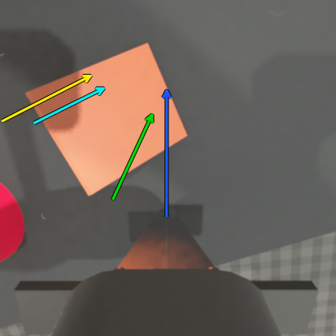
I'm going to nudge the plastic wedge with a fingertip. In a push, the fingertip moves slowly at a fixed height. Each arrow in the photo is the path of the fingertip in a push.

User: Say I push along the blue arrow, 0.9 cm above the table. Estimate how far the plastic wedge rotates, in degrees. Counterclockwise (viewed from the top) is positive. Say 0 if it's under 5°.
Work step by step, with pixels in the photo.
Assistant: The push goes from (166, 216) to (166, 90).
In the photo, it goes mostly up.
The center of mass is at (107, 122).
The push's line passes right of the center of mass.
Pushing up, right of the center of mass, turns it counterclockwise.
Answer: 40
